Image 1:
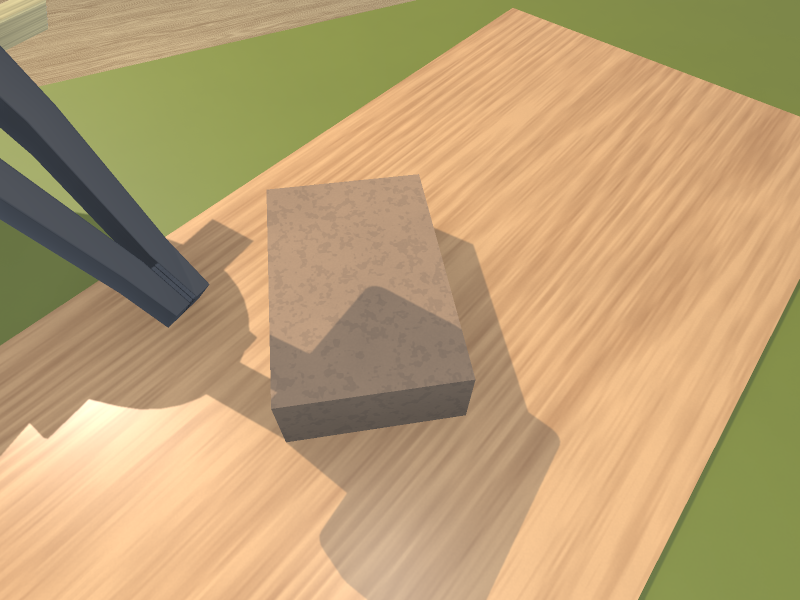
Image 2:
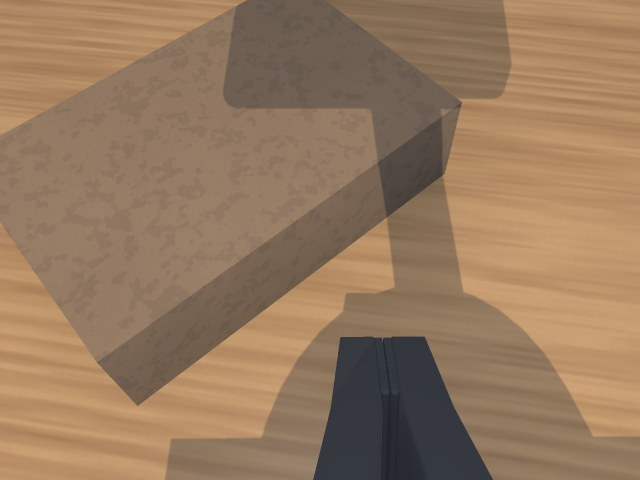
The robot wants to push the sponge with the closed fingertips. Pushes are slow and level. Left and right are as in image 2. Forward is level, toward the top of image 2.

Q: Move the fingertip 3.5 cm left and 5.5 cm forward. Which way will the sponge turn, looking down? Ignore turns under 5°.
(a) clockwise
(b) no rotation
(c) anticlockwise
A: b

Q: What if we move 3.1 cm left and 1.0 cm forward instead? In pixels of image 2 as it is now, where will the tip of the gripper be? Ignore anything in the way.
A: [240, 338]

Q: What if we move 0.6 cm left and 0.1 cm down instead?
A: [353, 384]

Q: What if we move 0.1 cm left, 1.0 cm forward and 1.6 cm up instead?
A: [379, 310]
